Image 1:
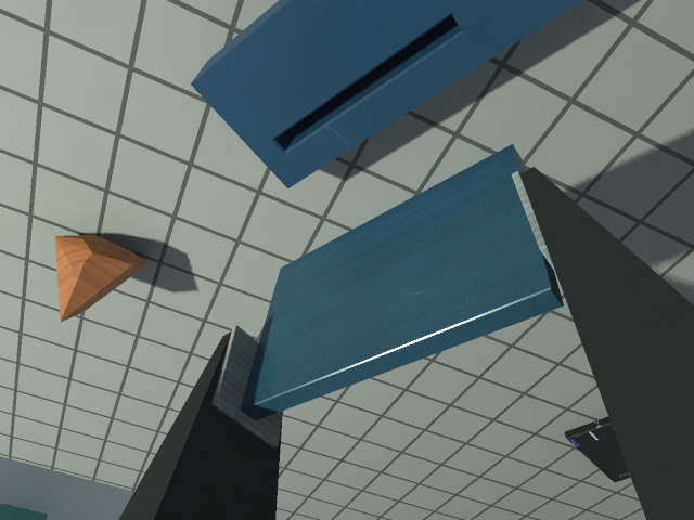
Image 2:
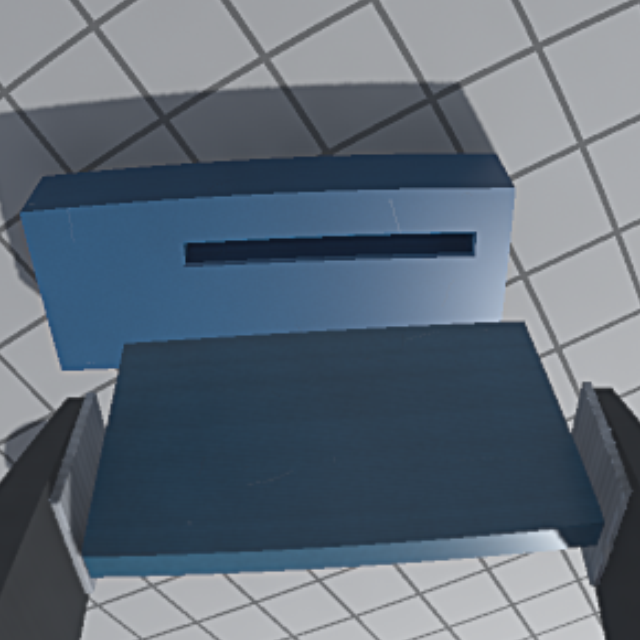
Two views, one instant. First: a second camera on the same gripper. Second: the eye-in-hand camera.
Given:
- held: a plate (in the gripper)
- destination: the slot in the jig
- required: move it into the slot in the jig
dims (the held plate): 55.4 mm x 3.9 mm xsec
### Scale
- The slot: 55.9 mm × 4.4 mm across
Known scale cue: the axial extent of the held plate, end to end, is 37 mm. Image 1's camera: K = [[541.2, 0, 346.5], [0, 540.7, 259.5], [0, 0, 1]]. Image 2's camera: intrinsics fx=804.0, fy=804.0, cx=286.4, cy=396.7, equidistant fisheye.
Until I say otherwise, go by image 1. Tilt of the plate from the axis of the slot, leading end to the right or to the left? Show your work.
Leading end at [388, 219]
30 mm back along its center line: [381, 330]
If it were straight, that would be at [387, 328]
The difference has a component of 6.6 px to the left
At about 6.27 px/mm, that's 6.6 / 6.27 = 1.1 mm
Its tail end leans asin(1.1 / 30) = 2° that way, so its leading end points to the right
Answer: Right

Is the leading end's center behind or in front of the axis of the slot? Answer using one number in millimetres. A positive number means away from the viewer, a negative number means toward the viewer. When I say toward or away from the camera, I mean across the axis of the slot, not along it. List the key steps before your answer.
Image 1: leading end at [388, 219], slot at [360, 90]
Image 2: leading end at [326, 341], slot at [328, 248]
Let g be the gap along the axis, d the offset away from image 1's camera, and s the offset to the right in image 1
s ≈ 7.9 mm
In image 1 it looks 24.1 mm out along the axis: 0.39 g + 0.92 d - 0.06 s = 24.1
In image 2 it looks 12.7 mm out along the axis: 0.49 g - 0.67 d - 0.56 s = 12.7
Solving: g = 45.2 mm, d = 7.5 mm
Answer: 7.5

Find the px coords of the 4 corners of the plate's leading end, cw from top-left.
[280, 267], [512, 143], [522, 159], [292, 278]

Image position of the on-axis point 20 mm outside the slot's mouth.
[357, 125]

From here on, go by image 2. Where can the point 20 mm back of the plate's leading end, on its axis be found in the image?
[336, 442]

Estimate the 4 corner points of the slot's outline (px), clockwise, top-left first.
[182, 245], [473, 234], [472, 254], [185, 264]

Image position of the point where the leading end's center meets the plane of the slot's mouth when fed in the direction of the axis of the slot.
[319, 197]

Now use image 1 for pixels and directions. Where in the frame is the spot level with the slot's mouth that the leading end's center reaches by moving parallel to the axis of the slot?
[389, 119]

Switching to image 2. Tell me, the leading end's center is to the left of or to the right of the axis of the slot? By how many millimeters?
1.3 mm left

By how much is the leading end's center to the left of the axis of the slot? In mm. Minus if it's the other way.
1.3
